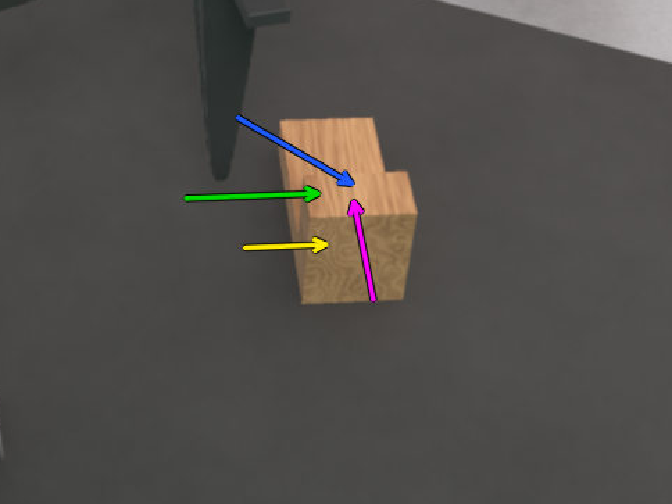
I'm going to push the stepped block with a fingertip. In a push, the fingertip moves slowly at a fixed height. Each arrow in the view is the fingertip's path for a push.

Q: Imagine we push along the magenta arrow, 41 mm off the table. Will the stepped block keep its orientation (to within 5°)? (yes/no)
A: yes
